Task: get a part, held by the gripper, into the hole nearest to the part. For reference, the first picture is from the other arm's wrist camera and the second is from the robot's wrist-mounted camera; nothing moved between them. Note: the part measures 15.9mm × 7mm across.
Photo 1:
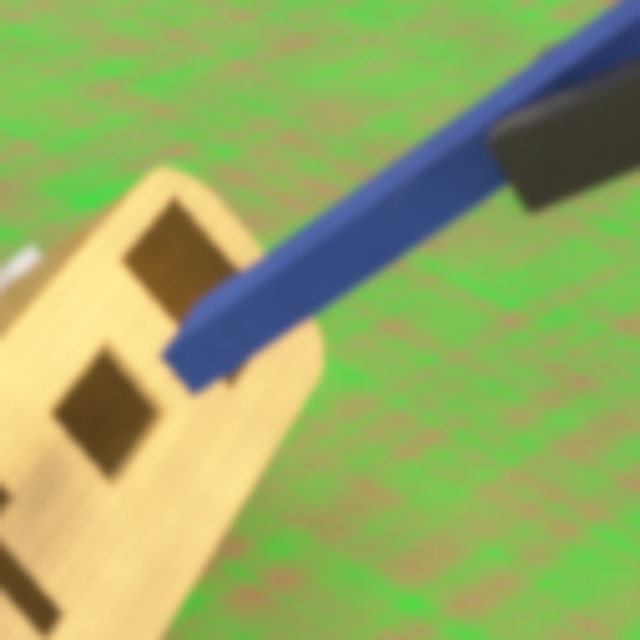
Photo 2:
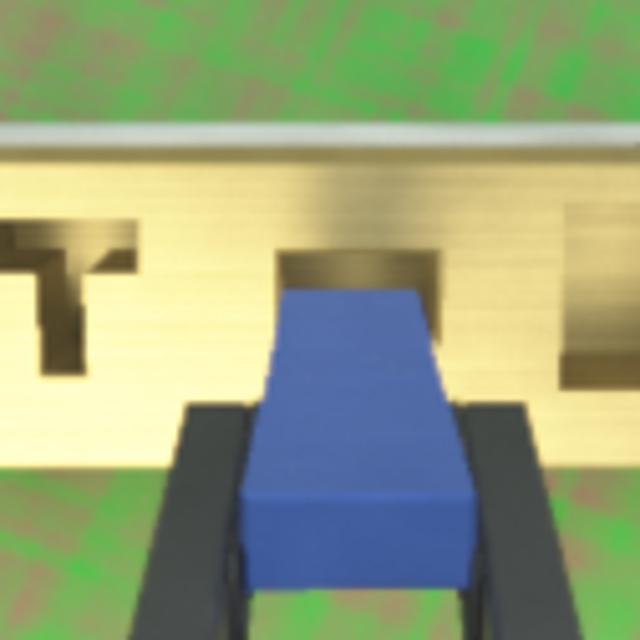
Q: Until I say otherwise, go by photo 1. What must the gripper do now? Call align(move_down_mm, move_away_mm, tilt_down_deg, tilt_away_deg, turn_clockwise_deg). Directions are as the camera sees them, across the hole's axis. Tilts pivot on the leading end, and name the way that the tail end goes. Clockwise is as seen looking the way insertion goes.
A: align(0.4, 1.3, 0, 0, 0)
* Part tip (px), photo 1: [193, 350]
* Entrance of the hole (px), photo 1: [110, 411]
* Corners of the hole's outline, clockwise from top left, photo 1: [108, 345], [163, 408], [112, 480], [54, 414]
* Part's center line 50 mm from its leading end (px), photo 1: [507, 132]
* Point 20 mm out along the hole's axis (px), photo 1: [218, 336]
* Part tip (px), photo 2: [349, 318]
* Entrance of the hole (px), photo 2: [358, 298]
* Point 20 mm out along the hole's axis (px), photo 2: [359, 328]
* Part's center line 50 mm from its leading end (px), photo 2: [353, 426]
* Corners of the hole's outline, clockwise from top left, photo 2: [280, 255], [436, 254], [435, 341], [281, 341]
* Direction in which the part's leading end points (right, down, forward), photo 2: [-0.01, -0.24, 0.97]
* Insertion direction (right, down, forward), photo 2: [-0.01, -0.24, 0.97]
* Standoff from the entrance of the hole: 16.6 mm
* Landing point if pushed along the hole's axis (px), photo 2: [349, 294]
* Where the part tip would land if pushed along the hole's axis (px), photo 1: [104, 412]
